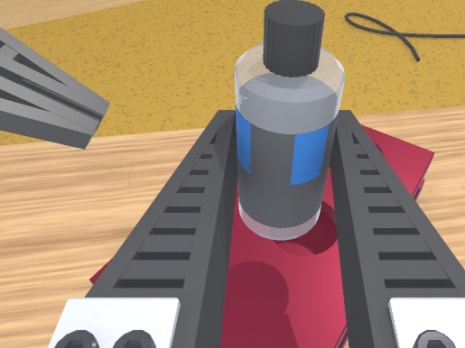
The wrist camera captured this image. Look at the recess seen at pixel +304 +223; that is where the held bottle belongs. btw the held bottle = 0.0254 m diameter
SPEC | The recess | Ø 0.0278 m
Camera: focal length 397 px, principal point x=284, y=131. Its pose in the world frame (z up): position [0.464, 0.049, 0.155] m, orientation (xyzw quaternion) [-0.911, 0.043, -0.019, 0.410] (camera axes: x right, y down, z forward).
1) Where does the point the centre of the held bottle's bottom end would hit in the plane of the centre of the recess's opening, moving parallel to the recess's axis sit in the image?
x=279, y=255
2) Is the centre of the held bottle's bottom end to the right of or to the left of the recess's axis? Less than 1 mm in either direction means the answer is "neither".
left
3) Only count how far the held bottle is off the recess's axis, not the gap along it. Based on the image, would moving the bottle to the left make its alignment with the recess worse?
Yes
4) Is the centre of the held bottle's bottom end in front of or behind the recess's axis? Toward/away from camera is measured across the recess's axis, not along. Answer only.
in front
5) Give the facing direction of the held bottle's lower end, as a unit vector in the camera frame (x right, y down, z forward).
[-0.06, 0.75, 0.66]
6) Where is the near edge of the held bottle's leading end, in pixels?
x=277, y=238
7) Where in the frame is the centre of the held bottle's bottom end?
x=279, y=209
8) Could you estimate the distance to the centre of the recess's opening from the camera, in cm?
15.8 cm
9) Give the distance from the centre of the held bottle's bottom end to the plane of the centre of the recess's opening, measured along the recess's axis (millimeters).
27
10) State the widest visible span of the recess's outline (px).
72
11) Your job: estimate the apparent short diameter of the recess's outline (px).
60
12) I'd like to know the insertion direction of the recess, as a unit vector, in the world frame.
[0.00, 0.00, -1.00]
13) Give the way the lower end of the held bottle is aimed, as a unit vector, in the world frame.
[-0.06, 0.00, -1.00]
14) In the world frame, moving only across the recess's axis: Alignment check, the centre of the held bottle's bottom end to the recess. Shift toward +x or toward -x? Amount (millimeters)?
11 mm +x
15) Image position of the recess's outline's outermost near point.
x=304, y=255
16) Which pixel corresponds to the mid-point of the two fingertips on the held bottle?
x=284, y=133
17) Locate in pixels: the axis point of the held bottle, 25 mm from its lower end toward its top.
x=283, y=152
